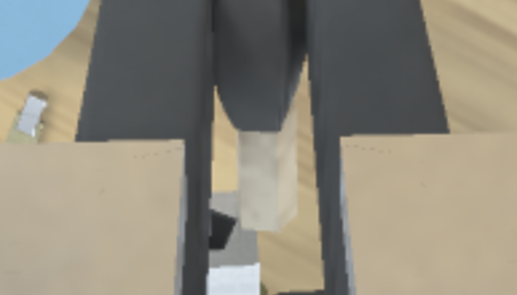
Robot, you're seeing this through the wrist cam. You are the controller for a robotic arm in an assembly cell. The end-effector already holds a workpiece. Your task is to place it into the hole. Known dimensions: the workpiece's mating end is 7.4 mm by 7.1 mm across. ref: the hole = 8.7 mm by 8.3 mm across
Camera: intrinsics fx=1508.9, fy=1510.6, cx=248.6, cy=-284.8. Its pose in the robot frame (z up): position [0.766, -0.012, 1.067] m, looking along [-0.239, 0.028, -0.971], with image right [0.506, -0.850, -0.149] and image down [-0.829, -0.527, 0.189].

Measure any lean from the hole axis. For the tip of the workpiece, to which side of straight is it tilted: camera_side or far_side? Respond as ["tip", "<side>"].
["tip", "camera_side"]
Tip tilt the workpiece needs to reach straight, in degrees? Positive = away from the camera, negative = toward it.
+8°
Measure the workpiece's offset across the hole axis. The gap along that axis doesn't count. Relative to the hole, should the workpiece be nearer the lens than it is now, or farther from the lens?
Nearer
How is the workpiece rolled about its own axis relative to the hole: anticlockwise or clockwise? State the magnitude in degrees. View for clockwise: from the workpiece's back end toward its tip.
14° clockwise
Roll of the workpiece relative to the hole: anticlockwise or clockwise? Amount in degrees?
14° clockwise
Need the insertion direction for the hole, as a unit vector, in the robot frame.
[-0.85, -0.51, -0.12]
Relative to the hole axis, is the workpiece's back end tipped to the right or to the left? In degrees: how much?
0°
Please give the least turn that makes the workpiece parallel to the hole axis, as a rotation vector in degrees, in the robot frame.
[4, -6, -1]
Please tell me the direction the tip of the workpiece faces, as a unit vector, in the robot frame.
[-0.85, -0.53, 0.01]
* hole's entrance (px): (198, 229)
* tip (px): (265, 217)
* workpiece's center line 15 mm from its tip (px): (262, 100)
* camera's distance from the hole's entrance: 19.1 cm
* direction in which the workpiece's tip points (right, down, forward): [0.02, 0.98, 0.18]
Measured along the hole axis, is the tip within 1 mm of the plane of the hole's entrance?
yes
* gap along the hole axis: 0.6 mm
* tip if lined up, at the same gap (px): (198, 224)
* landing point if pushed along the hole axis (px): (265, 222)
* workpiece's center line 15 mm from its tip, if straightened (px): (262, 109)
